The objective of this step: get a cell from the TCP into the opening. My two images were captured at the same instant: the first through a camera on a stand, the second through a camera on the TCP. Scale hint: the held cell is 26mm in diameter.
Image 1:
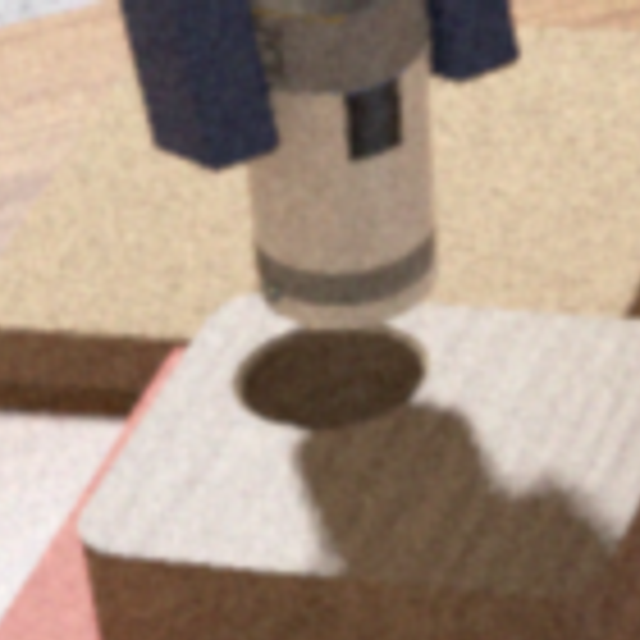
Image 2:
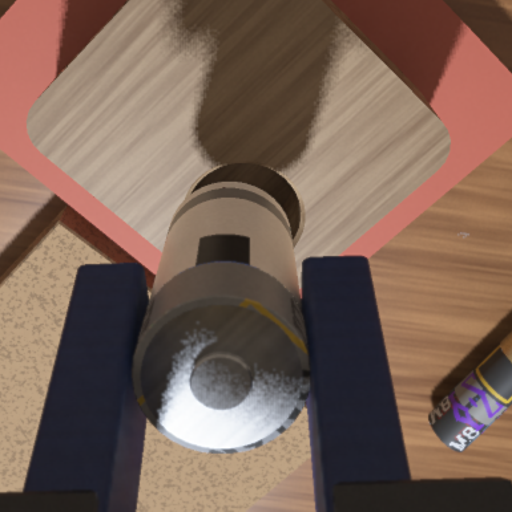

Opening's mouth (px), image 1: (331, 373)
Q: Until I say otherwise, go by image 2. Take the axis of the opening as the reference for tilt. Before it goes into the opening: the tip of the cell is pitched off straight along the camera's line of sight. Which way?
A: Away from the lens
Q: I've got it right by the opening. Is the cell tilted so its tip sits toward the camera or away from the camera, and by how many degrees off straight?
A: Tip away from the camera, 6°
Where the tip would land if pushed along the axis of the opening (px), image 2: (231, 202)
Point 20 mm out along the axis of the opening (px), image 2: (242, 262)
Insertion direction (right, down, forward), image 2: [-0.01, -0.34, 0.94]
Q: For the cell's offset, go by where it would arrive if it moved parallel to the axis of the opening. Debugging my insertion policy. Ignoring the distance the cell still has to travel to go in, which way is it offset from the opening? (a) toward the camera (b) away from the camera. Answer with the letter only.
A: a
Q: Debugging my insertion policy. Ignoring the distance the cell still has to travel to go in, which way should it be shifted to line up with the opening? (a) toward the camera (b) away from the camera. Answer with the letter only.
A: b
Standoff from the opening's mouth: 17 mm
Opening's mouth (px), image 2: (243, 217)
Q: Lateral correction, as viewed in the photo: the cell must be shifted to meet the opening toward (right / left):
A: Right
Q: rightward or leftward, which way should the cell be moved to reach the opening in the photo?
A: rightward
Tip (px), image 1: (347, 276)
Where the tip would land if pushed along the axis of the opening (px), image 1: (359, 379)
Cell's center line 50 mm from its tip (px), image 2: (221, 378)
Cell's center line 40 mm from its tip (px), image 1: (329, 31)
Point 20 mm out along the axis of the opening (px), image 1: (315, 252)
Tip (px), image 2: (229, 239)
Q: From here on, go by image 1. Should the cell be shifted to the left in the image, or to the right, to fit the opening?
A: It should be shifted to the left.
